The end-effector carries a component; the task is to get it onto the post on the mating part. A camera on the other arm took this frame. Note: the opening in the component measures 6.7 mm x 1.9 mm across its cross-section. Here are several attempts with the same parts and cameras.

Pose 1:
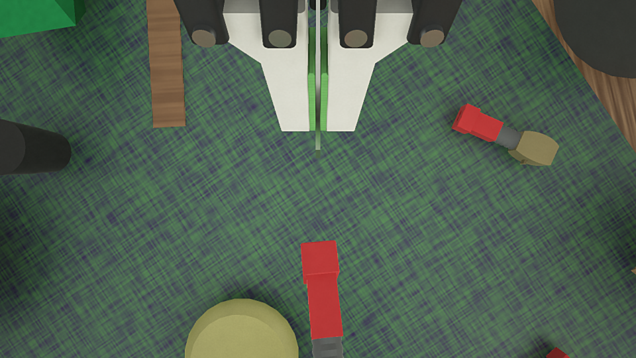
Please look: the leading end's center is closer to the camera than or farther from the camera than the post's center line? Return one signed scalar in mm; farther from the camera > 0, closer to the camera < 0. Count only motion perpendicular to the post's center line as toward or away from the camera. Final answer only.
3.4
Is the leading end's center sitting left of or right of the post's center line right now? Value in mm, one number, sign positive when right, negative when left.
-0.1
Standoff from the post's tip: 27.7 mm

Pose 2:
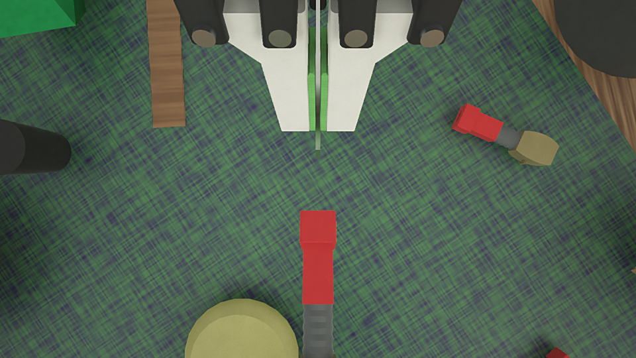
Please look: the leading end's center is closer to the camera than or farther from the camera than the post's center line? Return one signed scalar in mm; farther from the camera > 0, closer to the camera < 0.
0.0
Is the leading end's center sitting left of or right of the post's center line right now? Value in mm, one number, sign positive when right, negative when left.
0.0
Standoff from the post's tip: 19.3 mm

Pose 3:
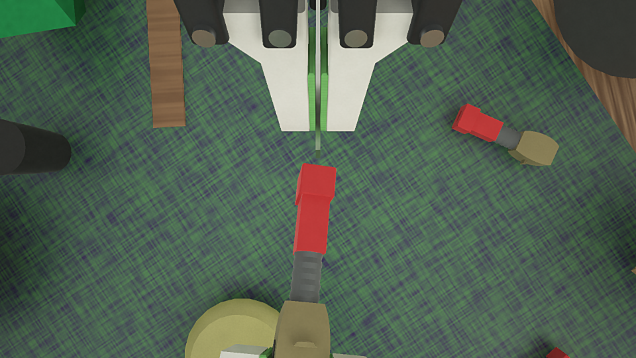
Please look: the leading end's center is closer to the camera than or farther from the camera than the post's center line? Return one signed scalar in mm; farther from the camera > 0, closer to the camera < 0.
-1.0
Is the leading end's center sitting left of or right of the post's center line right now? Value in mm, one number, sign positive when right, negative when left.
-0.6
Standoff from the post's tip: 6.7 mm

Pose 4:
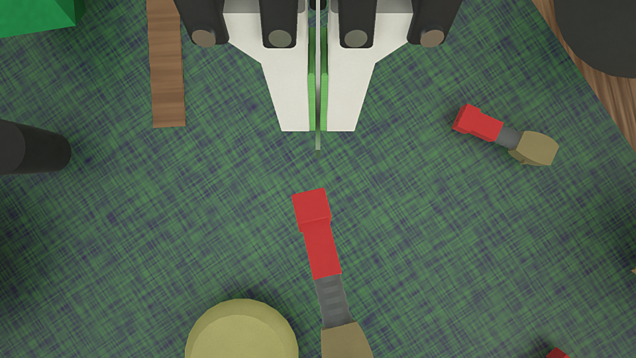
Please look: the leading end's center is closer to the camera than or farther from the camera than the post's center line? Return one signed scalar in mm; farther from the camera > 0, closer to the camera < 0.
2.4
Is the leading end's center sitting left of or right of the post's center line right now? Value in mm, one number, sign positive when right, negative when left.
-2.8
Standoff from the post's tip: 13.0 mm

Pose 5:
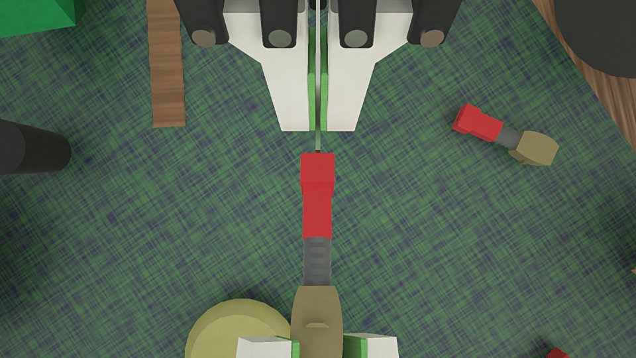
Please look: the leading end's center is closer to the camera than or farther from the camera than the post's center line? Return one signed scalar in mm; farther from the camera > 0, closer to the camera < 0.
-0.2
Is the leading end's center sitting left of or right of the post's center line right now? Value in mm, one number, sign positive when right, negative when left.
-0.1
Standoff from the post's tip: 2.8 mm

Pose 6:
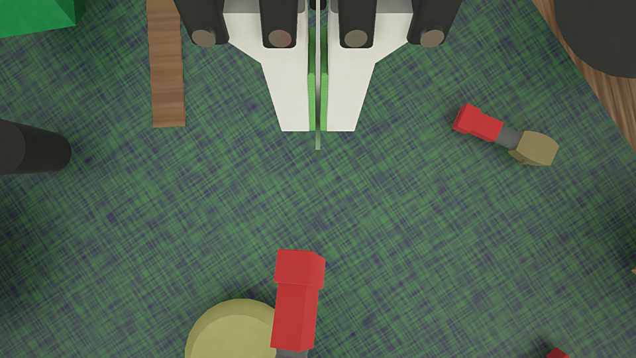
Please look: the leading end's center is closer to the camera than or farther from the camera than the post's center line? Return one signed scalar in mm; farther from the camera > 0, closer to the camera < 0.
0.5
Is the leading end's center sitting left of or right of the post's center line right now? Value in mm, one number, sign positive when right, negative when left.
-4.1
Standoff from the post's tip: 29.6 mm

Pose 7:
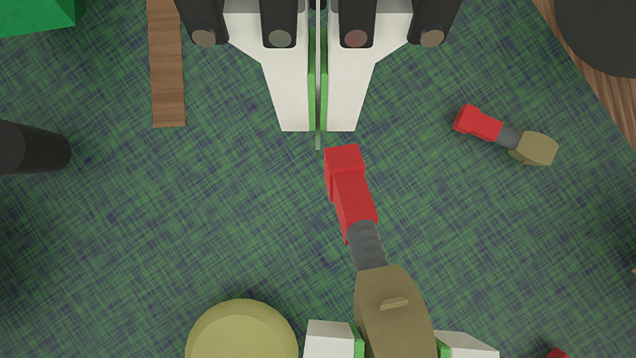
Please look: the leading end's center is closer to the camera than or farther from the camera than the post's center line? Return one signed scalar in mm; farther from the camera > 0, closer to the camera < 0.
-3.6
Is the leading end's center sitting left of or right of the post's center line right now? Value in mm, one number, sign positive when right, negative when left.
6.5
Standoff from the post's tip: 4.3 mm

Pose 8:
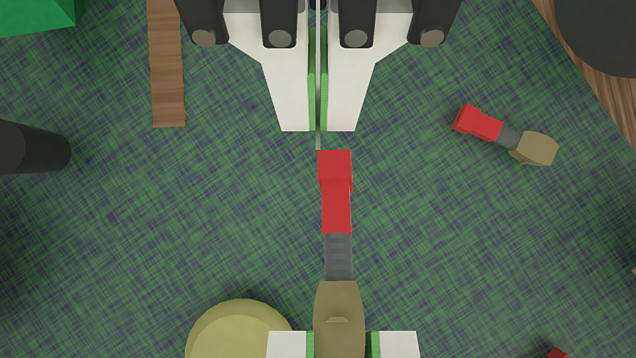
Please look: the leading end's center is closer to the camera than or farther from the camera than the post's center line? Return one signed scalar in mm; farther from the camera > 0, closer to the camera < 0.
0.3
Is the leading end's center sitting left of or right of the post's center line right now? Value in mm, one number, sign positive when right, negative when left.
5.2
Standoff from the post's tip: 1.6 mm
